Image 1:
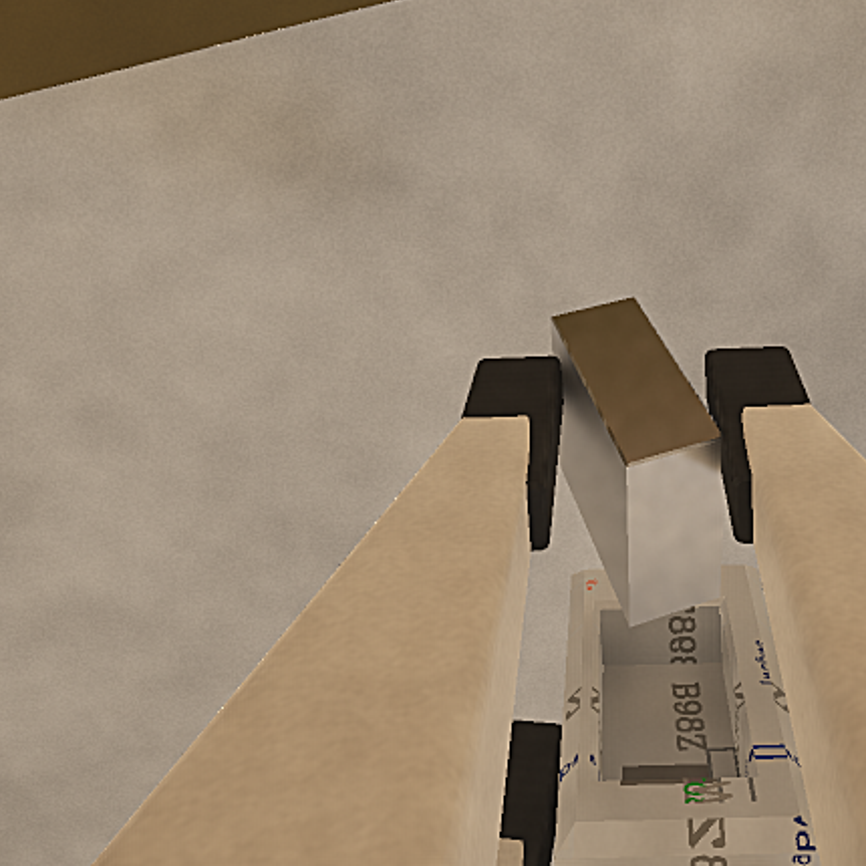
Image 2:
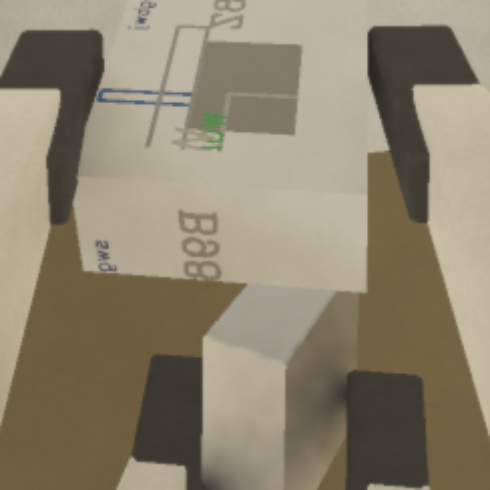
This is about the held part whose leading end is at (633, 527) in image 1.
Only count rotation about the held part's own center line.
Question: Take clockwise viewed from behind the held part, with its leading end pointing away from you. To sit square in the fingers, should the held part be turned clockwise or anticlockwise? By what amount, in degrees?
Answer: 19.4 deg clockwise

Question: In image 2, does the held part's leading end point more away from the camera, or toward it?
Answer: Toward

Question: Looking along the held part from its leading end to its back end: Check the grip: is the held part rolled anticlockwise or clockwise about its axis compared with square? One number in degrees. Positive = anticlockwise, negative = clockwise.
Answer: -19.4
